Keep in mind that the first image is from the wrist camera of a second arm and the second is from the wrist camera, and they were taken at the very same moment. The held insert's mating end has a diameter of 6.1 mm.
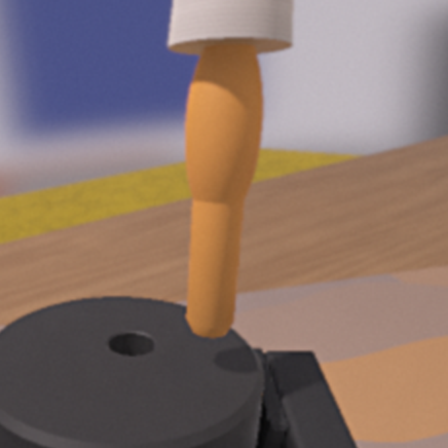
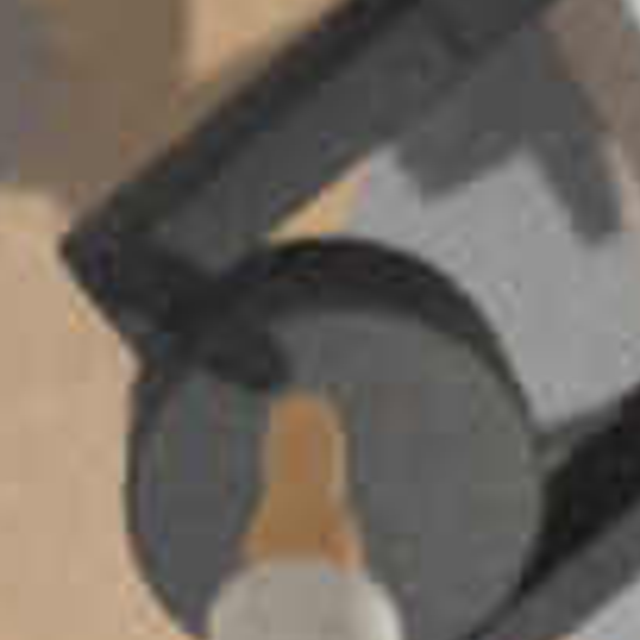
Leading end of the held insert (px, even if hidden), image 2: [304, 417]
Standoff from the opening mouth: 5 mm

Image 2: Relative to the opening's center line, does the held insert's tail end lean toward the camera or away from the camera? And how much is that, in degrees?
2.1° away

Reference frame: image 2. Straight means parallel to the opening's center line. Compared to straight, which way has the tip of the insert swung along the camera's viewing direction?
Toward the camera
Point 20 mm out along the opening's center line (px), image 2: [322, 620]

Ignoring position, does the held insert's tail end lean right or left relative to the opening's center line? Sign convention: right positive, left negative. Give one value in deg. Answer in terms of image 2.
-4.5

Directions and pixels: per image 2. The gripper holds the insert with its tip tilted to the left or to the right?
The tip is tilted to the right.
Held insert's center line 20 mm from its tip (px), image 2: [303, 537]
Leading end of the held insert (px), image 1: [209, 330]
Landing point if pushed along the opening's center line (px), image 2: [300, 392]

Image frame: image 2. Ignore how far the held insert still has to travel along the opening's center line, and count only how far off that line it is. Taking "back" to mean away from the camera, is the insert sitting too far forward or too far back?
too far forward

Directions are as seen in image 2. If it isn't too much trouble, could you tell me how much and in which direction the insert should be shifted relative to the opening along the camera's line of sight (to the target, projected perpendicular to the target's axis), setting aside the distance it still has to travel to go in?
12 mm away from the camera
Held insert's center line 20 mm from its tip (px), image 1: [220, 173]
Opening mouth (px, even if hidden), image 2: [305, 509]
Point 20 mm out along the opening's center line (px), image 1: [134, 207]
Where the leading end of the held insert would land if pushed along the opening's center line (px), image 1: [206, 366]
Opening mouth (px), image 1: [131, 342]
